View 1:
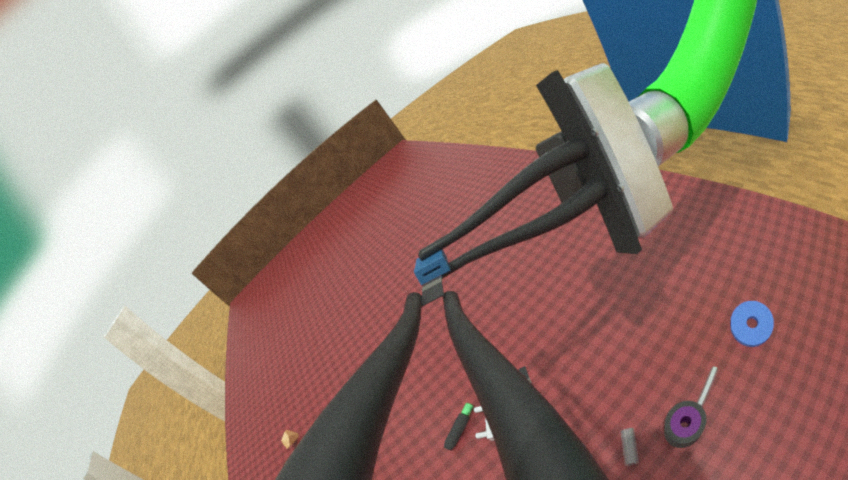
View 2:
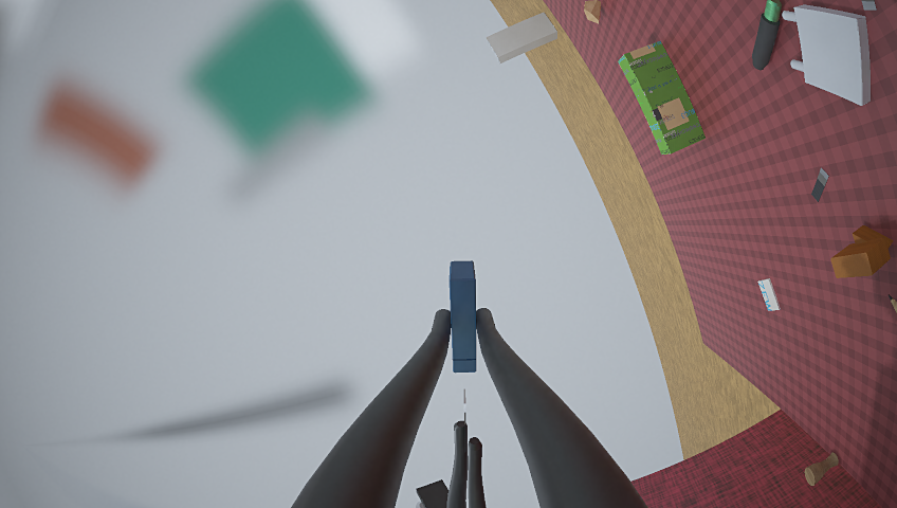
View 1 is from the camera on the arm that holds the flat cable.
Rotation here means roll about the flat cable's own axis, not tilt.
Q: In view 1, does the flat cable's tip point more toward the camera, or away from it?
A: away
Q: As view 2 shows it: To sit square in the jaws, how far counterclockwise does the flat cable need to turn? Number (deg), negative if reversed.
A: +27
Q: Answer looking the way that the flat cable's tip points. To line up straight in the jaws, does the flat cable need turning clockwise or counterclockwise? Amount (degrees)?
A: 27° clockwise
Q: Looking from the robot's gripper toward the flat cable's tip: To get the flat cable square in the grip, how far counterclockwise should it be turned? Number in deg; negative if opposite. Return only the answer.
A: -27
